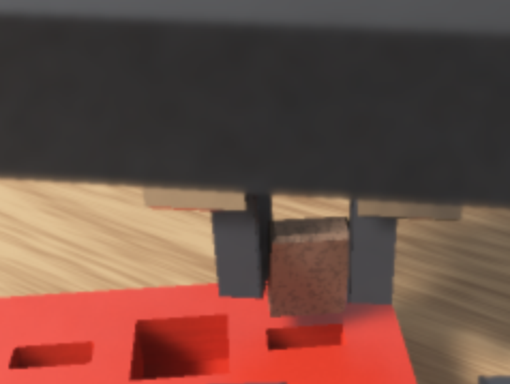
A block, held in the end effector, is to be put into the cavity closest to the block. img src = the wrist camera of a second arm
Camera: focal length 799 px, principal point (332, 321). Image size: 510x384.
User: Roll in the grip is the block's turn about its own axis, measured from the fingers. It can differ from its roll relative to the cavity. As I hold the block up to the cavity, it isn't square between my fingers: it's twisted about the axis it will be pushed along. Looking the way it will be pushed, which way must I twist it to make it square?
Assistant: Clockwise
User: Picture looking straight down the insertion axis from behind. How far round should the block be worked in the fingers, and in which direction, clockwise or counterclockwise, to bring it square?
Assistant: 13° clockwise
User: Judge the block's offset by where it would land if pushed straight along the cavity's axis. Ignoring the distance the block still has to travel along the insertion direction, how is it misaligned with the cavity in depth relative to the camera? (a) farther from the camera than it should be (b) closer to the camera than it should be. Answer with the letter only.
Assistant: a
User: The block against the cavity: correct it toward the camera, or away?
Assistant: toward the camera
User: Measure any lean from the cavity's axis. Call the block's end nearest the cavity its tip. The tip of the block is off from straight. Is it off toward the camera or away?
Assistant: away
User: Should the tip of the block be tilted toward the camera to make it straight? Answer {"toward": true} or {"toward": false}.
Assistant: {"toward": true}
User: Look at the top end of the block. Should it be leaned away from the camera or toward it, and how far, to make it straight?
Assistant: Away from the camera, 12 degrees
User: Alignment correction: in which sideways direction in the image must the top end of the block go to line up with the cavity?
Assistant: Left
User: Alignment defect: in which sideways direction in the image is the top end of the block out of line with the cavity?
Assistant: Right
